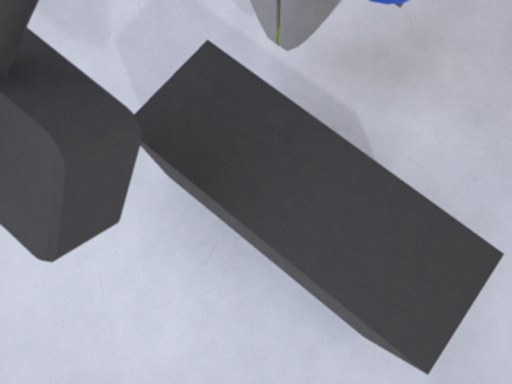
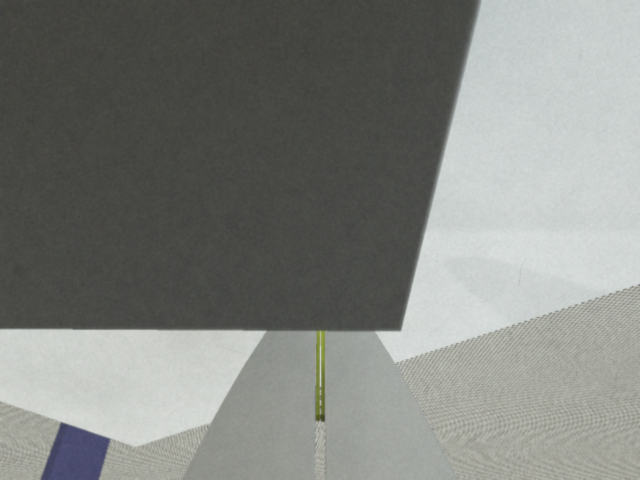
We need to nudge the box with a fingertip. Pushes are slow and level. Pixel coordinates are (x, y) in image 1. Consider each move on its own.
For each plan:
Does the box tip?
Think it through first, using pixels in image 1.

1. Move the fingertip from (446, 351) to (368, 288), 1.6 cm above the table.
Center of mass: (294, 205)
The push is 1.6 cm up, and the edge of the base is 7.4 cm past the center of mass.
Tipping takes table friction over about 4.6, and most tables have less.
Answer: No.

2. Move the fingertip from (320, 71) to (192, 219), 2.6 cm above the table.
Center of mass: (294, 205)
The push is 2.6 cm up, and the edge of the base is 3.1 cm past the center of mass.
Tipping takes table friction over about 1.2, and most tables have less.
Answer: No.
